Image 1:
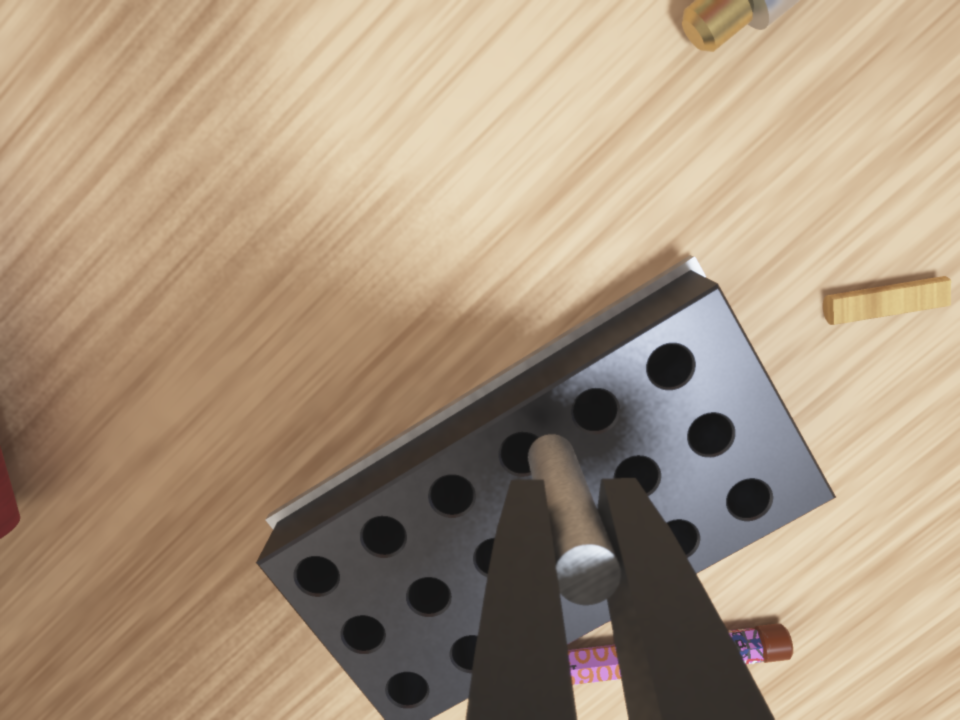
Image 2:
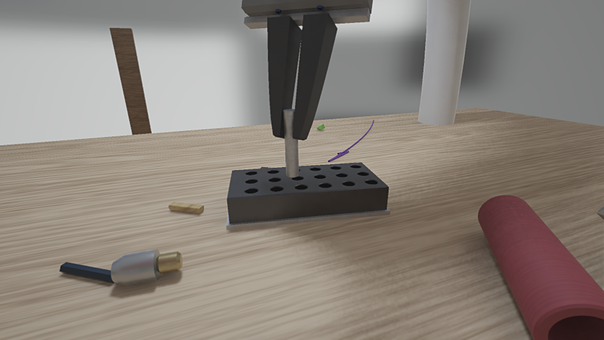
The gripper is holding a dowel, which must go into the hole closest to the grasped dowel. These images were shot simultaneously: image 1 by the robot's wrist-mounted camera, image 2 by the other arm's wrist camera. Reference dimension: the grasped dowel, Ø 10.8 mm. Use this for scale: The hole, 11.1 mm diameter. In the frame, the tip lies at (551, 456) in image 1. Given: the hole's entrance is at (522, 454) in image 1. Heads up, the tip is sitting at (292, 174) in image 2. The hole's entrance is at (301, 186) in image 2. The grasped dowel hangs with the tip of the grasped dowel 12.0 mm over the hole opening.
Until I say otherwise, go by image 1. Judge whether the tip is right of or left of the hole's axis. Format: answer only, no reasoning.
Right

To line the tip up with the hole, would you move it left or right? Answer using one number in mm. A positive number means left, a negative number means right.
6.7

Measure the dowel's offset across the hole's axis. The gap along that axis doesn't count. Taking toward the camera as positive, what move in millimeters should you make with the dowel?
-3.2 mm

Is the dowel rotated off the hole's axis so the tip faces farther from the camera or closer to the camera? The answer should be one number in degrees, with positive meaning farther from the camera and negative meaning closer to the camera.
2

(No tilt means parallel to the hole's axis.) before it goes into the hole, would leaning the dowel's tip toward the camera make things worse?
no
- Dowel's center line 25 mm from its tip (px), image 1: (564, 500)
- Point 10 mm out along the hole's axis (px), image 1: (525, 470)
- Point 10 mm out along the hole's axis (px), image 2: (301, 176)
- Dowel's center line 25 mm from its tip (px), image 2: (291, 146)
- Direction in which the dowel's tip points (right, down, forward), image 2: [0.02, 0.92, 0.38]
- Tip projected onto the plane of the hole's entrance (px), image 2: (292, 187)
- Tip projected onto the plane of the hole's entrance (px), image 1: (546, 437)

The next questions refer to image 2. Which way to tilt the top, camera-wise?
Away from the camera.

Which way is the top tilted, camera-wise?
Toward the camera.
